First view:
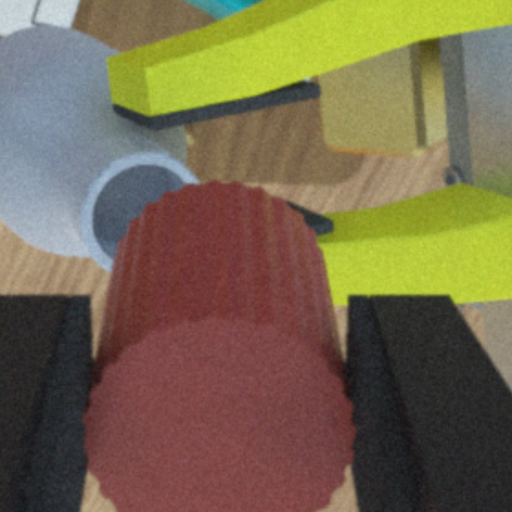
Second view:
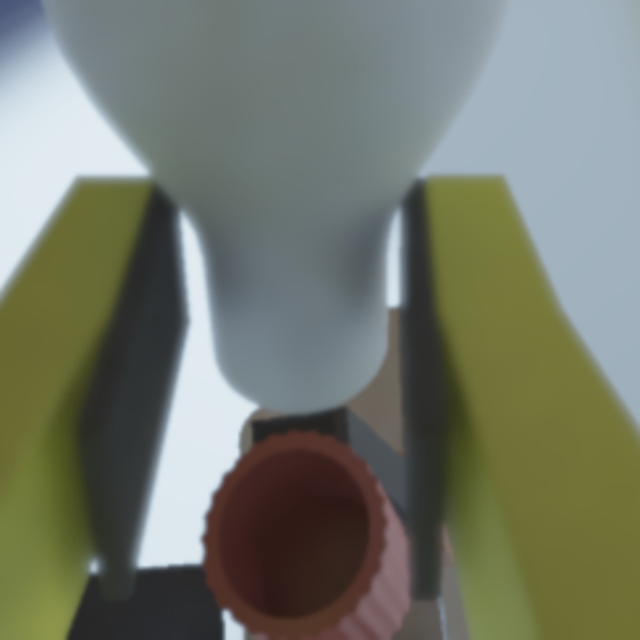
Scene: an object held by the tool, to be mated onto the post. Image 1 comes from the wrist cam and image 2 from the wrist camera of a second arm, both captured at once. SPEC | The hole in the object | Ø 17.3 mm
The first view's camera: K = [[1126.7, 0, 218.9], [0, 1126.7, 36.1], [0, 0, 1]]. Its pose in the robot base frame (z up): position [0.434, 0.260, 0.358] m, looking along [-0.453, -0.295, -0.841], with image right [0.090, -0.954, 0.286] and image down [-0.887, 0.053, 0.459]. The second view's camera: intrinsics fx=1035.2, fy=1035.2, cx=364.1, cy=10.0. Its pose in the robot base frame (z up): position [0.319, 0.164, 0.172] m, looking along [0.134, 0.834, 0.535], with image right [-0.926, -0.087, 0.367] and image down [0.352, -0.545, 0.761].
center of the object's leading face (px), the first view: (219, 278)
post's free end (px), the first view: (144, 216)
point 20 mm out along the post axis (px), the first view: (187, 262)
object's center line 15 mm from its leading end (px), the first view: (219, 363)
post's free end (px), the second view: (300, 339)
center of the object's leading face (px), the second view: (293, 530)
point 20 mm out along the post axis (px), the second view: (306, 466)
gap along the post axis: 31.6 mm
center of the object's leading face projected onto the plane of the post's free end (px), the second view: (280, 341)
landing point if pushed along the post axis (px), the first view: (144, 202)
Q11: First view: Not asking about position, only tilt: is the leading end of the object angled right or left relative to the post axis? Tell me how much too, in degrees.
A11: right, 17°
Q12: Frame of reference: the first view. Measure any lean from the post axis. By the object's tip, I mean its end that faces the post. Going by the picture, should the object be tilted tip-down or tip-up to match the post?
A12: tip-down
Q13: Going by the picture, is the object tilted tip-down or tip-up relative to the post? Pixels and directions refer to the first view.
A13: tip-up
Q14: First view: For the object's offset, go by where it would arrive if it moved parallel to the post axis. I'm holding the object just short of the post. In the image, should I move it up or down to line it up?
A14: down
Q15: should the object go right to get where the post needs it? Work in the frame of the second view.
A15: yes
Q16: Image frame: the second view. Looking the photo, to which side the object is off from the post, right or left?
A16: Left
